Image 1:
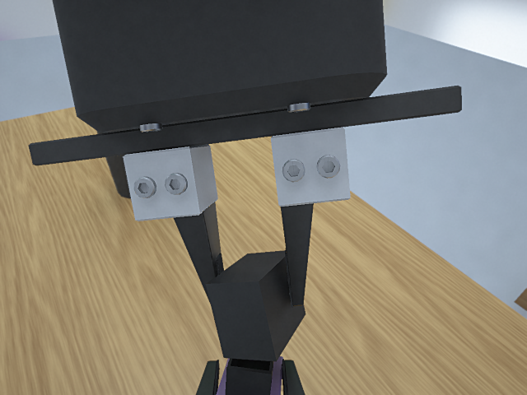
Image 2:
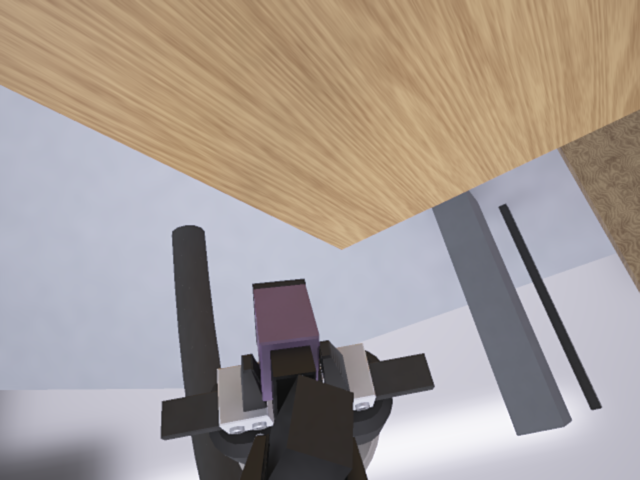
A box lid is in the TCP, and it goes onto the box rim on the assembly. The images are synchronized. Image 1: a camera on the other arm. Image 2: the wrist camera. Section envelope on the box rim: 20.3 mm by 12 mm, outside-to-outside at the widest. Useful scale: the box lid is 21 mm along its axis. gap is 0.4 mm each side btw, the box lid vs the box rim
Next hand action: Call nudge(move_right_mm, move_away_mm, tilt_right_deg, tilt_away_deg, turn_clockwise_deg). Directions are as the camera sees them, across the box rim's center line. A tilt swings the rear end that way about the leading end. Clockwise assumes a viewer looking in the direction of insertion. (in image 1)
nudge(-3.8, 0.1, 16, -3, -19)
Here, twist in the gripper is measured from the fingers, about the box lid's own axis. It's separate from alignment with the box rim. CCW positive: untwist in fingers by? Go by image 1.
+19°
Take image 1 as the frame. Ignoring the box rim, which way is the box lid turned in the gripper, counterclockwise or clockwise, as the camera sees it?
It's turned clockwise in the gripper.
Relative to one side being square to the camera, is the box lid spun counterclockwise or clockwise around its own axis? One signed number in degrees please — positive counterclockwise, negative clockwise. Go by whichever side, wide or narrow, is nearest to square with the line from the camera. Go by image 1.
-31
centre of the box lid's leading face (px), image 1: (267, 335)
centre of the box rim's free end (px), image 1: (253, 348)
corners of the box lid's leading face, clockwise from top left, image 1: (261, 314), (306, 315), (276, 362), (223, 358)
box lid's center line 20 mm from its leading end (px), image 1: (253, 269)
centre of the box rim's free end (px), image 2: (295, 397)
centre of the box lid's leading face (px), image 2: (311, 409)
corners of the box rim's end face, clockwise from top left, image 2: (273, 377), (316, 371), (314, 416), (275, 422)
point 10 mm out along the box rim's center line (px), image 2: (300, 429)
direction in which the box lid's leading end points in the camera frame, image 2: [0.09, -0.50, 0.86]
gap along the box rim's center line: 4.7 mm
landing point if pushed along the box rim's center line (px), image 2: (308, 395)
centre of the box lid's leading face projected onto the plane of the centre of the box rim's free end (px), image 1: (266, 349)
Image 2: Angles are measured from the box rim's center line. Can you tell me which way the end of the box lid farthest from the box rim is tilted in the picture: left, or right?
Left
